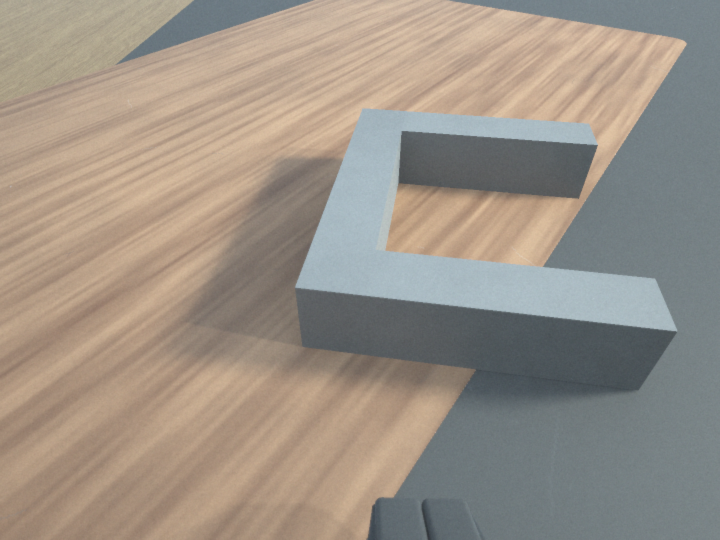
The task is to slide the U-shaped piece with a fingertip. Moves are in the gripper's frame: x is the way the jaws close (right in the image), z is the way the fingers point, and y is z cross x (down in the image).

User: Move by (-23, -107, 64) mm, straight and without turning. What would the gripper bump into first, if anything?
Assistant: Nothing
